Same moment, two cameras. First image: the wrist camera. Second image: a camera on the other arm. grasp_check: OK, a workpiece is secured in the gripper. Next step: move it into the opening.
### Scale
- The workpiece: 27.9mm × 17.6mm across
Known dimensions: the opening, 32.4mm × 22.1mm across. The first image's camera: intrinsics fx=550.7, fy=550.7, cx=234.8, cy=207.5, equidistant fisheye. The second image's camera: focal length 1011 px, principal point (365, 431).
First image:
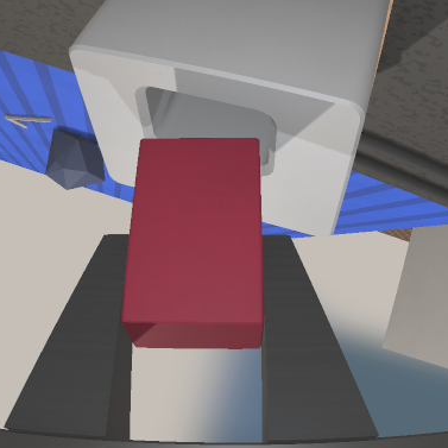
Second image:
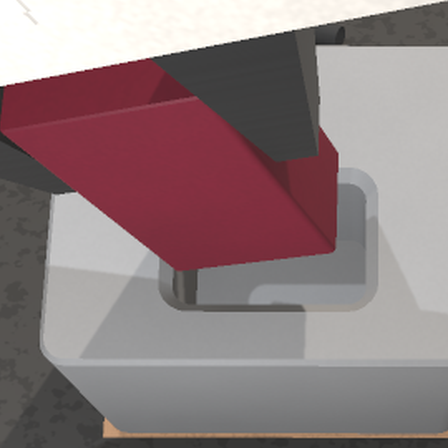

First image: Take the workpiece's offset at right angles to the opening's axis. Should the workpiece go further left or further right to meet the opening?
left
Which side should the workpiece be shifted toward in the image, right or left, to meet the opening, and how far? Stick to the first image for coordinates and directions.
Left, 1.8 mm
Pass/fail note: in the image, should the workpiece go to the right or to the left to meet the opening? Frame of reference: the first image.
To the left
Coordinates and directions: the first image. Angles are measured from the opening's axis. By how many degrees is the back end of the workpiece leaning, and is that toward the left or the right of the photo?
17°, toward the right.
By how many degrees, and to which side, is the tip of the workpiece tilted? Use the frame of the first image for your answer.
17° to the left
